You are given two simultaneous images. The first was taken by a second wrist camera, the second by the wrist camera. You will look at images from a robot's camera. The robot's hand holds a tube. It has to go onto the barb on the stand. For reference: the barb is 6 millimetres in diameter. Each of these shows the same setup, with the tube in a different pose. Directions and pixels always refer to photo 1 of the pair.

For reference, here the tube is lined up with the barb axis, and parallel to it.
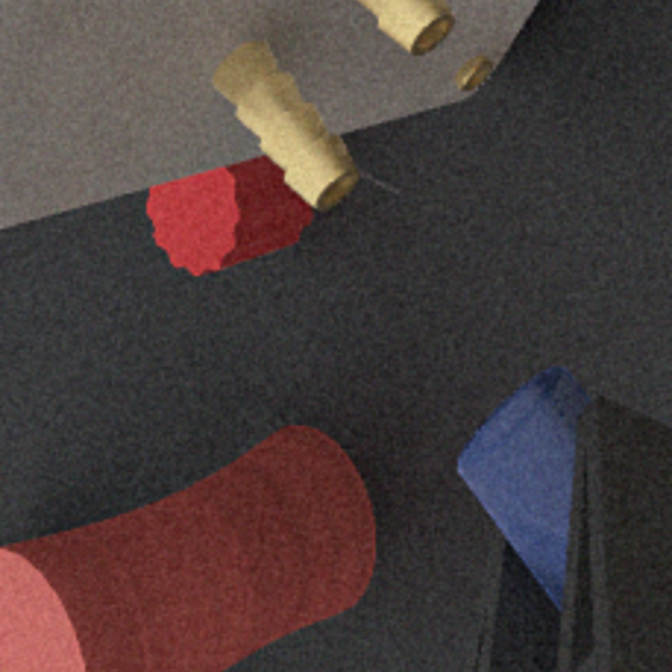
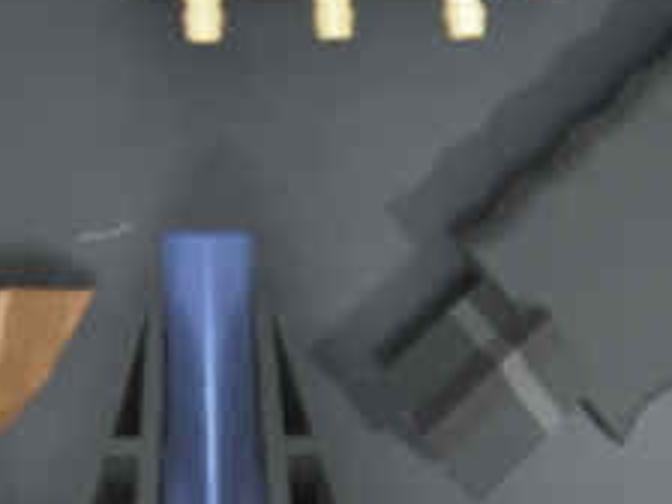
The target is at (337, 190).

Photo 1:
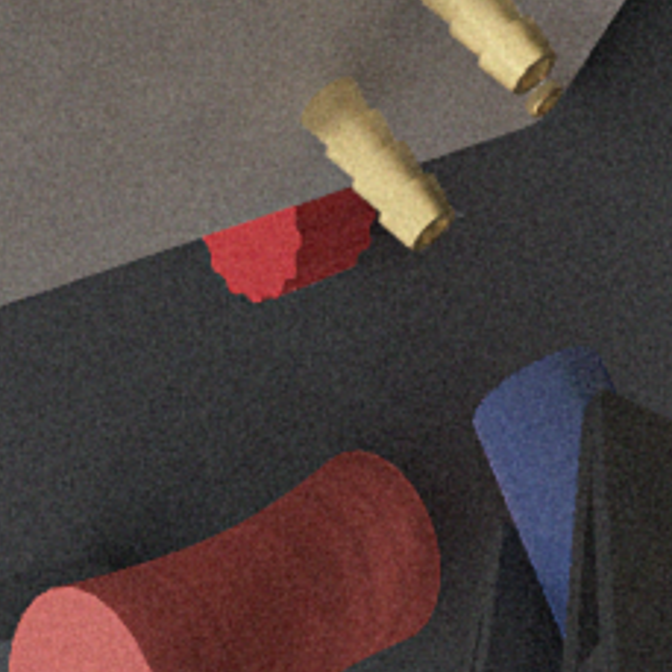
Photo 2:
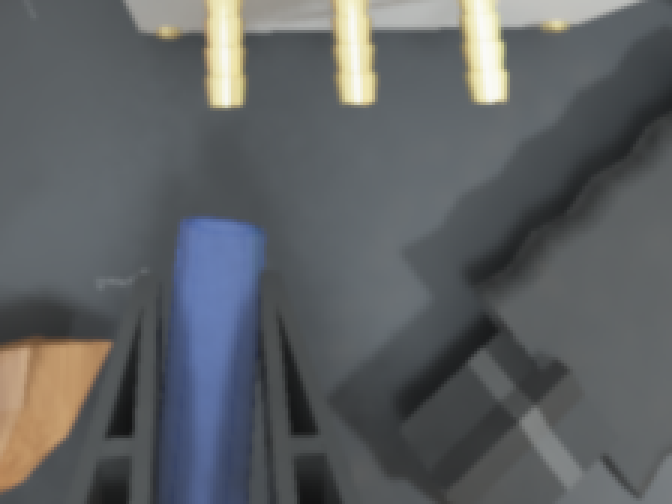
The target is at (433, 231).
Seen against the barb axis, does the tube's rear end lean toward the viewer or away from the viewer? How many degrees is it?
Toward, 6°

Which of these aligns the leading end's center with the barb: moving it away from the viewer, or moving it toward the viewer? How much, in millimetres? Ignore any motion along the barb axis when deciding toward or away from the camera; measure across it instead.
Away, 0.3 mm

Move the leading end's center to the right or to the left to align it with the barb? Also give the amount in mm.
Right, 1.5 mm

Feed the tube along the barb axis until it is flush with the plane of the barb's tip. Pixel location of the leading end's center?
(419, 242)

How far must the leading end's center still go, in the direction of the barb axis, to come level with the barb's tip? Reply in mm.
15.5 mm

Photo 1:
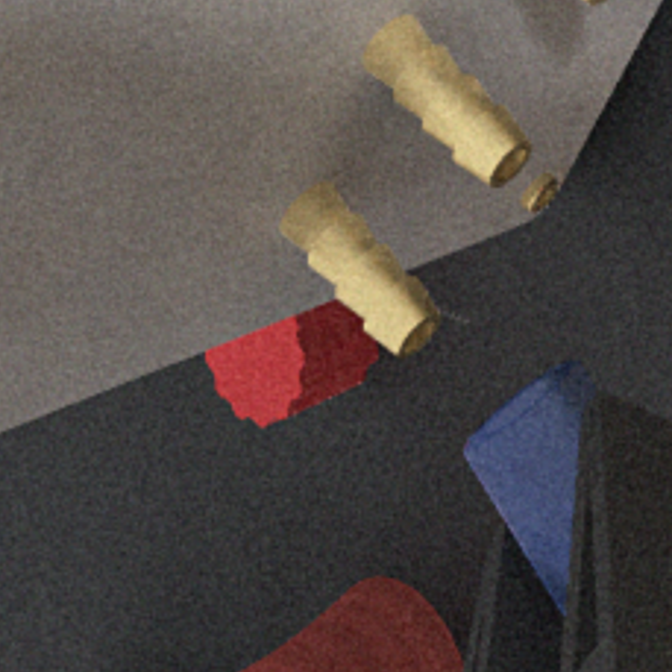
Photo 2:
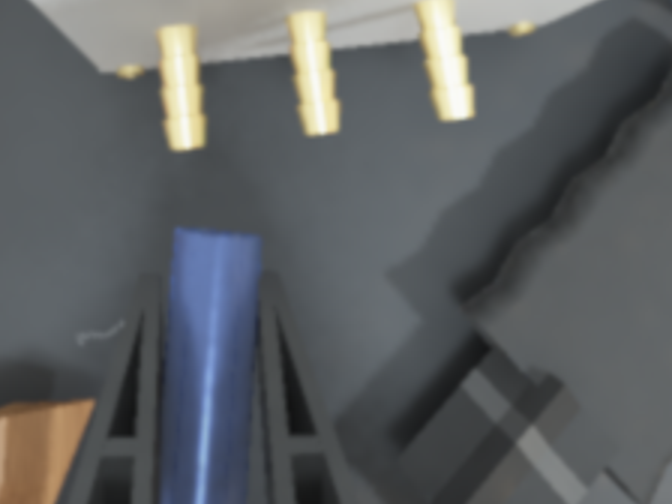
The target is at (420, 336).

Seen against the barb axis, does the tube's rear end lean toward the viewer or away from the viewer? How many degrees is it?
Away, 7°

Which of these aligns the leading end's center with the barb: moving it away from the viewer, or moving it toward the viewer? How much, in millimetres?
Away, 2.0 mm

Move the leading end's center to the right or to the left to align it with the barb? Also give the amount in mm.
Left, 2.3 mm

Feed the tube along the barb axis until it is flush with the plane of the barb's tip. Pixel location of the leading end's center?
(434, 308)

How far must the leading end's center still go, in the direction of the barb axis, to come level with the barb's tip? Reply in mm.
10.8 mm

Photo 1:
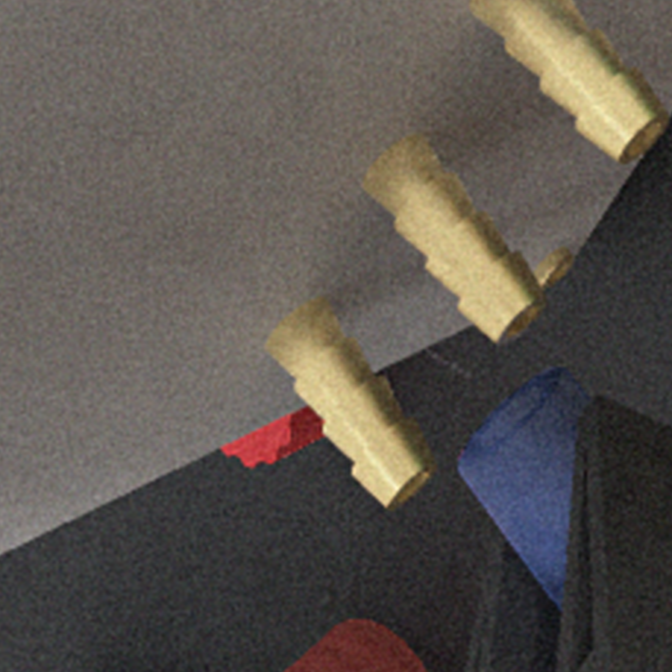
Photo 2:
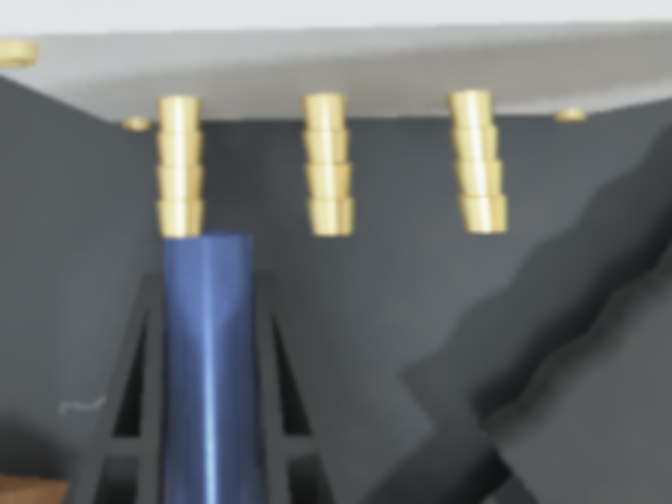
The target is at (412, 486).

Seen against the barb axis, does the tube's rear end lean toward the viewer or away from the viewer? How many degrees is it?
0°

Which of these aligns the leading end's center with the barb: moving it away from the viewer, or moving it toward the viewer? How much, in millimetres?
Toward, 4.7 mm

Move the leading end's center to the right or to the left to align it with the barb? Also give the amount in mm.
Left, 8.9 mm

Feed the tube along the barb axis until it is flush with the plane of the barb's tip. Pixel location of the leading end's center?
(510, 415)

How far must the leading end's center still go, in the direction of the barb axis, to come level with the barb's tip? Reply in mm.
0.2 mm
